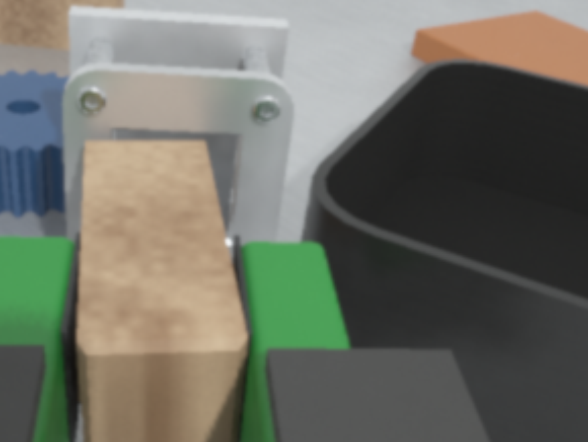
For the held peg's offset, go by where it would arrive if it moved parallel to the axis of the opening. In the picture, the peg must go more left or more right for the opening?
More right
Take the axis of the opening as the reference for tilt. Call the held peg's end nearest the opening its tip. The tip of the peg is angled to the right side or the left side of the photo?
It is angled to the left side.
